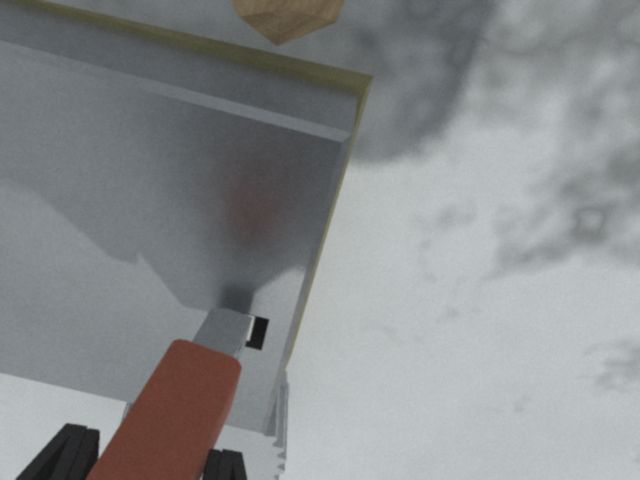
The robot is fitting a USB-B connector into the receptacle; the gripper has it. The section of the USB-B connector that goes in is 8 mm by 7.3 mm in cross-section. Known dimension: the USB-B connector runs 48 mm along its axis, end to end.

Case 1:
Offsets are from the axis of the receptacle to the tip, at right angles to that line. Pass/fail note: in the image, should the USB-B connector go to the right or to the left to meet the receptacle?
To the right

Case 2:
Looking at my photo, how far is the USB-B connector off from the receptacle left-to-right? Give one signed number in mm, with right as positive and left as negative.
-3 mm

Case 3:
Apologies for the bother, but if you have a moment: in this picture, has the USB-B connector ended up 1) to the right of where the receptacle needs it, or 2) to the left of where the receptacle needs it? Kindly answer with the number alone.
2

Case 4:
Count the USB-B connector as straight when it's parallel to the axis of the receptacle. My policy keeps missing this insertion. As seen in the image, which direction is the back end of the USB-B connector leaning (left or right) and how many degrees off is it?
Left, 7 degrees

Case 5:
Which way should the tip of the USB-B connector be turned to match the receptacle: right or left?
Left

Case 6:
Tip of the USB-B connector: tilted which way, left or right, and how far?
7° to the right

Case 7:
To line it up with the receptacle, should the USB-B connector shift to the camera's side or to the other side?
the other side

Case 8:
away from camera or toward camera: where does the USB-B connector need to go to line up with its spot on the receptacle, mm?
away from camera, 3 mm
